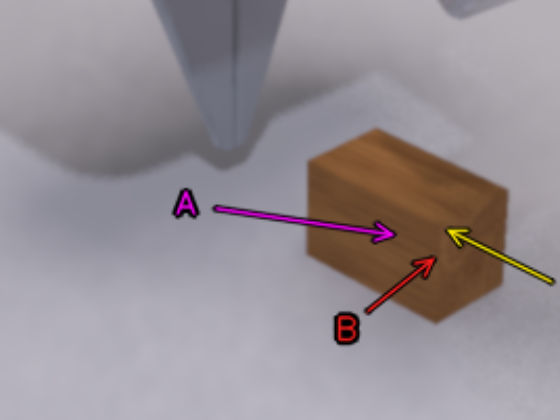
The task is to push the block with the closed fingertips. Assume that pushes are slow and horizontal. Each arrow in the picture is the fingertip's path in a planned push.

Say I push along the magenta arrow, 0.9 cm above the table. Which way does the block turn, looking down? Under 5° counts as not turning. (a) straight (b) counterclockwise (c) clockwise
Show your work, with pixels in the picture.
The push goes from [215, 208] to [392, 234].
In the picture, it goes mostly right.
The center of mass is at [405, 223]. Projected to the push's height, it's at [404, 235].
The push's line passes through the center of mass.
Pushing right, through the center of mass, slides it with almost no turn.
Answer: a
